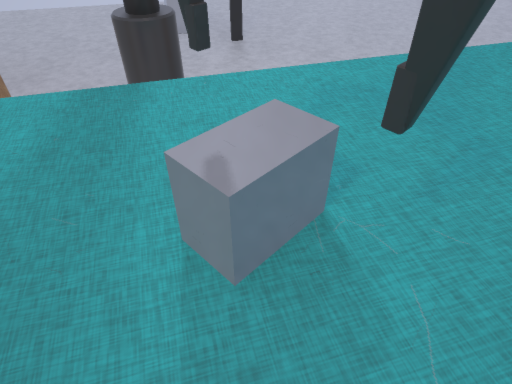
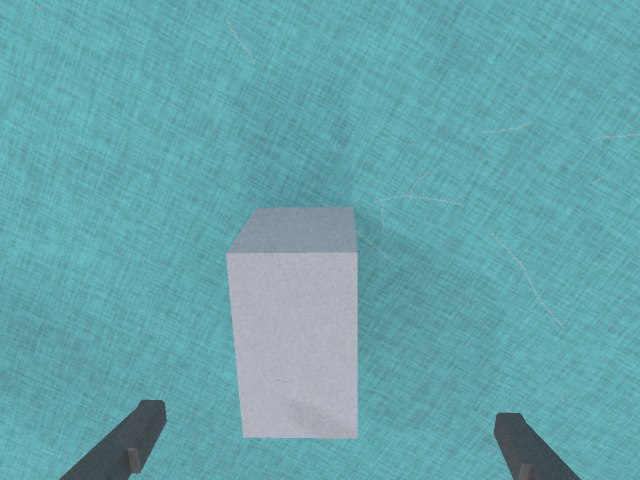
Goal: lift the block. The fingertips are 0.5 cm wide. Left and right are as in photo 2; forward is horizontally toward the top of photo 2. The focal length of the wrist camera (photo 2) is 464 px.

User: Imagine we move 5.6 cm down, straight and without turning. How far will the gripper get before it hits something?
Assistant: All the way
